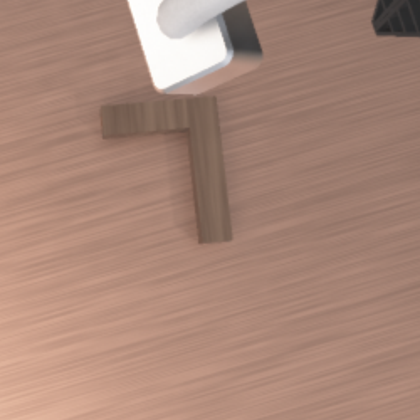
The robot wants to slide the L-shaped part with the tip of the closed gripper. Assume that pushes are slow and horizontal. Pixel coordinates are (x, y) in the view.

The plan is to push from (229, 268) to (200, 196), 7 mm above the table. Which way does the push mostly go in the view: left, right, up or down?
up

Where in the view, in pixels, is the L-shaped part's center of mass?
(183, 151)

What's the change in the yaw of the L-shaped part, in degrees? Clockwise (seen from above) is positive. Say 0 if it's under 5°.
0
